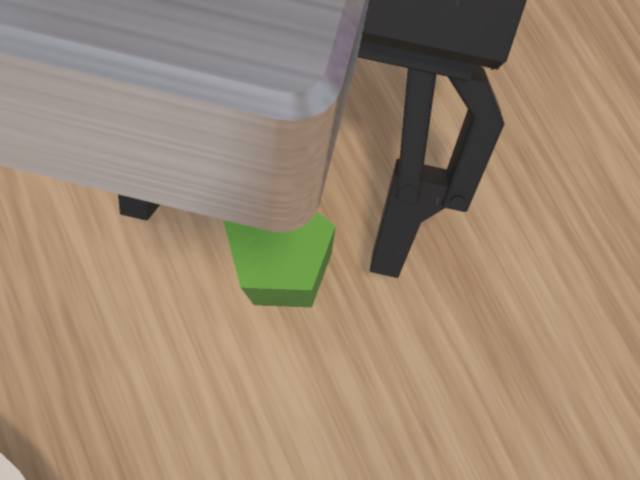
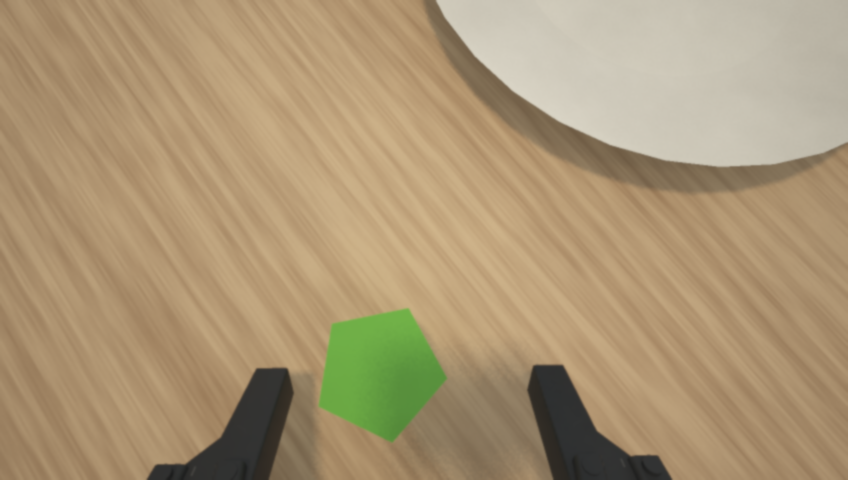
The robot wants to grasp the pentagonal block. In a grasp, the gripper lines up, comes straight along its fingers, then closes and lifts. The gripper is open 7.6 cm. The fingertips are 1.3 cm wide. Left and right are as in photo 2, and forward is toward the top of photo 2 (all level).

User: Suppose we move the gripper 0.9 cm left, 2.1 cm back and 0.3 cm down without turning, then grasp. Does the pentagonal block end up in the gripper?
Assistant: No.
